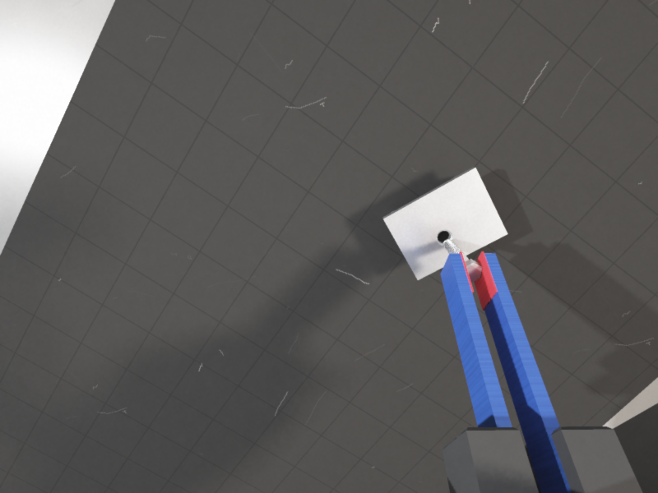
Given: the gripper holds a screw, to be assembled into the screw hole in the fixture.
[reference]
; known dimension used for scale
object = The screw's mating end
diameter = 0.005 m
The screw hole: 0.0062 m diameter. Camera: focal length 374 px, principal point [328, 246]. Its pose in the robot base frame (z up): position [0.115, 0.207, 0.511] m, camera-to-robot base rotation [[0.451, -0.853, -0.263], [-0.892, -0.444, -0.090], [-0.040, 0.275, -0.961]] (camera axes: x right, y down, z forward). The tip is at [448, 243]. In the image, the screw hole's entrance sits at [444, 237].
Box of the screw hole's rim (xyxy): [437, 231, 451, 243]
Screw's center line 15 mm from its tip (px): [459, 257]
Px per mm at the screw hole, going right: 2.2
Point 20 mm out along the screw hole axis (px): [456, 249]
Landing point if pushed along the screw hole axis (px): [447, 242]
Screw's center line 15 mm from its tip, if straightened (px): [457, 253]
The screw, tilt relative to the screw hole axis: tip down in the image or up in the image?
Up
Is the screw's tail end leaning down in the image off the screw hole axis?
Yes
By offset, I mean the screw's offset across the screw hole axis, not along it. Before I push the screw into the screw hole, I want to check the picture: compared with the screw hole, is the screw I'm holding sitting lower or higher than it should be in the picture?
lower
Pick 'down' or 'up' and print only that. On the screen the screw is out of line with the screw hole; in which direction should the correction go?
up
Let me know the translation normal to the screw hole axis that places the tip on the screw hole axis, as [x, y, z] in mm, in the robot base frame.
[1.5, 2.4, 0.0]
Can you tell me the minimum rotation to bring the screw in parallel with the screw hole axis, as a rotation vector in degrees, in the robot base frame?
[-6, 5, 0]
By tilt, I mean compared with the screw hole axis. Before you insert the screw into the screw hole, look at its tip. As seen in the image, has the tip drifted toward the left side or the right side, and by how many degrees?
The left side, 3 degrees
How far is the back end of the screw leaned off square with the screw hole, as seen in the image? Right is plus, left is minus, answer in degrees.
3°
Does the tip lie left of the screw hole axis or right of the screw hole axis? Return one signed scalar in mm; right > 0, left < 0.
1
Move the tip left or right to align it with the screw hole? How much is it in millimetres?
1 mm left
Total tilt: 8°
